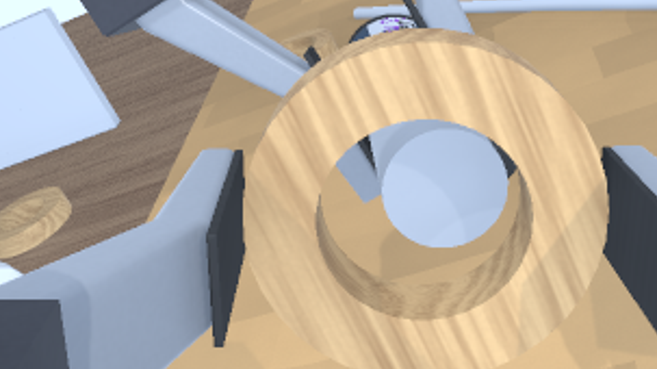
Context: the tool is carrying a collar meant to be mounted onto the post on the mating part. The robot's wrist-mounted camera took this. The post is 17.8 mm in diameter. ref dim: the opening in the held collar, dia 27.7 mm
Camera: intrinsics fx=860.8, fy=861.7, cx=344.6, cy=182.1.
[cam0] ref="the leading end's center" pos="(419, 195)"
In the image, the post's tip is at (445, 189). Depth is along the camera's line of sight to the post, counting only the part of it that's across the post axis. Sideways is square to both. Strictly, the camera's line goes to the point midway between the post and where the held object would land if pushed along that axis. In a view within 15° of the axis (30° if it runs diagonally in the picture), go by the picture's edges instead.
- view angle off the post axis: 22°
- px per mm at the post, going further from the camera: 6.6
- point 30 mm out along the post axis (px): (484, 284)
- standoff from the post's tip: 2 mm
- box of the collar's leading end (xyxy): [253, 27, 588, 342]
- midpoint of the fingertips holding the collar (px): (421, 194)
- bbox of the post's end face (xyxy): [382, 129, 507, 247]
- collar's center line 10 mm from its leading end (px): (423, 222)
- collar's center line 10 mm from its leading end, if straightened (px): (428, 222)
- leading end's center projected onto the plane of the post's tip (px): (418, 191)
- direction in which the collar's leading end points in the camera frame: [0.03, -0.34, 0.94]

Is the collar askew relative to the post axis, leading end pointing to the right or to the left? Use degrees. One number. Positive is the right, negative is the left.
3
